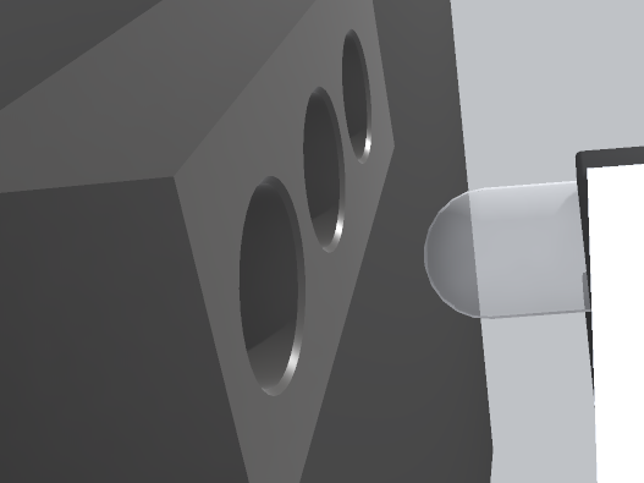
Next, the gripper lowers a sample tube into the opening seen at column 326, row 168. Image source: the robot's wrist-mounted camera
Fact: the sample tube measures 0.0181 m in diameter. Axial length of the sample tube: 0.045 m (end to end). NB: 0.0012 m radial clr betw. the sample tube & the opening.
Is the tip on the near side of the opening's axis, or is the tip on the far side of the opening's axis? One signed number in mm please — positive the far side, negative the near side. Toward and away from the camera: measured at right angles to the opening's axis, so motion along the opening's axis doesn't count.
10.1

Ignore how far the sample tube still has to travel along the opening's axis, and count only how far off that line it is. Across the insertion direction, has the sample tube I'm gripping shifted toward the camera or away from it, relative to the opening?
It has shifted away from the camera.

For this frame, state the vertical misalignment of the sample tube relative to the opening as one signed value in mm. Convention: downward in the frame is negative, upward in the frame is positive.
-13.1 mm

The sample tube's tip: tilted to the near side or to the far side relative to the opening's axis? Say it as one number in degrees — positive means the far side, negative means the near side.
1

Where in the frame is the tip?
[425, 257]

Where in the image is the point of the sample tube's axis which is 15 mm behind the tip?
[531, 249]

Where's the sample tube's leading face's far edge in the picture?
[427, 256]

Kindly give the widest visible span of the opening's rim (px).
155

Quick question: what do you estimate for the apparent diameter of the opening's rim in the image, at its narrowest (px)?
38

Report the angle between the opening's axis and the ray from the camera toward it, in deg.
76

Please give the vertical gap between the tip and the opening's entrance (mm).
10.9

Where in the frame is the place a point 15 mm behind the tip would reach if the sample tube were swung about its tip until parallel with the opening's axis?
[531, 246]

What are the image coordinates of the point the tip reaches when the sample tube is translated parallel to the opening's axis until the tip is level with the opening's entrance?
[349, 264]
